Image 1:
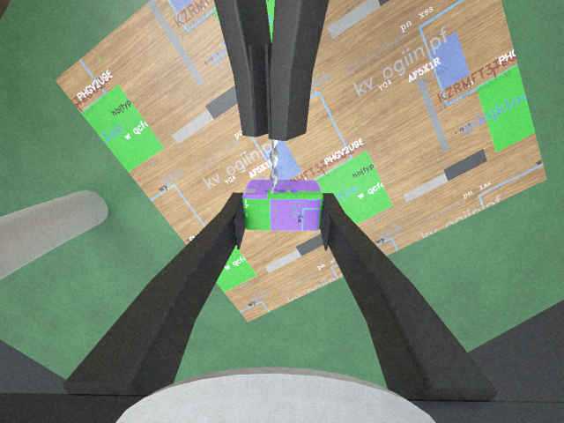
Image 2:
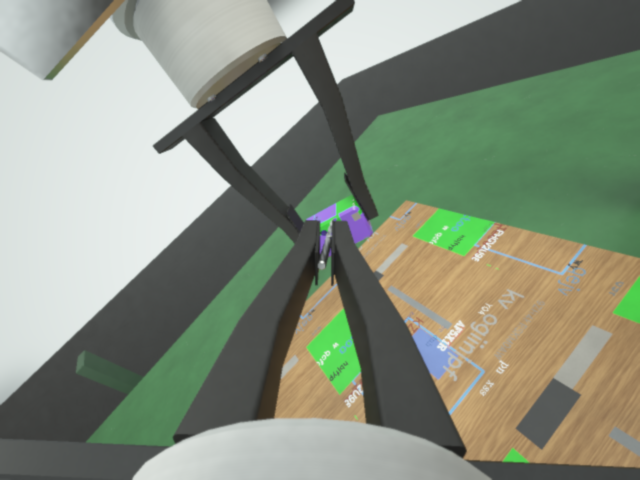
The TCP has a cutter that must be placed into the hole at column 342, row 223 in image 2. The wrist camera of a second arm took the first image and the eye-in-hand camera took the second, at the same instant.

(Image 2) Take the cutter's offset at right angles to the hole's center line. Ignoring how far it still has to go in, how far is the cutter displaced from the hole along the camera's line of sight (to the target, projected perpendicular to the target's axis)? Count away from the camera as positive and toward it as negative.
-3.5 mm
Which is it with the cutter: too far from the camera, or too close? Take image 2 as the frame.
Too close to the camera, 3.5 mm.
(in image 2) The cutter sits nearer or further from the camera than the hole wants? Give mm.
Nearer, 3.5 mm.
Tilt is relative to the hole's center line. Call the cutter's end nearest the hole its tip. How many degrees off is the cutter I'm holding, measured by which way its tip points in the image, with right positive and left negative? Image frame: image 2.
6°
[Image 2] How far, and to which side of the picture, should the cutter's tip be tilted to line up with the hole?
6° to the left
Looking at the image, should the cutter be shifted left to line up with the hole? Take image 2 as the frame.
No
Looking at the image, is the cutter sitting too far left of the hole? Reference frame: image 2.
Yes
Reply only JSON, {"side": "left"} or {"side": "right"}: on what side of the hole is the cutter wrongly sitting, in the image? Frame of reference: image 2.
{"side": "left"}
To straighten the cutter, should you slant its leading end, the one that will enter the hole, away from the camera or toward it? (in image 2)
toward
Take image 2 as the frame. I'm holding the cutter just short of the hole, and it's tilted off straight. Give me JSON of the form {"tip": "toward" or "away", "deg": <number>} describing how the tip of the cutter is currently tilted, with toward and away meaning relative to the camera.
{"tip": "away", "deg": 7}
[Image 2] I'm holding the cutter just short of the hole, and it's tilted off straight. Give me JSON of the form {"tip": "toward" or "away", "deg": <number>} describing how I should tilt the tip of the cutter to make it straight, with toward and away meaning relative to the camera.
{"tip": "toward", "deg": 7}
